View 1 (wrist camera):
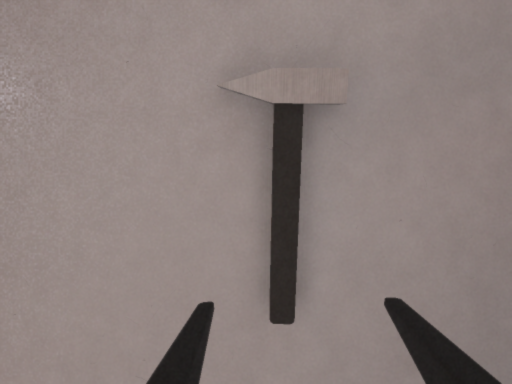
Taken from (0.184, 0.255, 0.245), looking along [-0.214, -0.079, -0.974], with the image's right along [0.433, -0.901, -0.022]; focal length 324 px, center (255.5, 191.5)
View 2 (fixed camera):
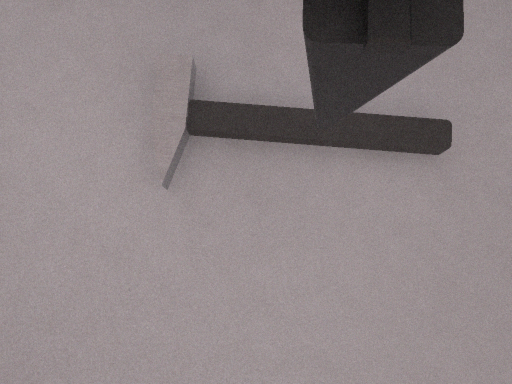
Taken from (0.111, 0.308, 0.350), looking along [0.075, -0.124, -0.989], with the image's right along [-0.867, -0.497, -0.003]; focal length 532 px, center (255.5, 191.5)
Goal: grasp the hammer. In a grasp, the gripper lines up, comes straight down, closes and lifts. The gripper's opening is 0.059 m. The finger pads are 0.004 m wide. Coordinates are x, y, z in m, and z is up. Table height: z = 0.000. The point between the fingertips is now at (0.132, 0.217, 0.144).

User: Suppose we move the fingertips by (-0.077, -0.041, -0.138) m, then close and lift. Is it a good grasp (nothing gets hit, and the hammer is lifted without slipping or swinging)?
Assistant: No.

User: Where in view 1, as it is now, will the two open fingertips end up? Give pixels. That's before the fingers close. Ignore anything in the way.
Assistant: (246, 305) and (317, 303)
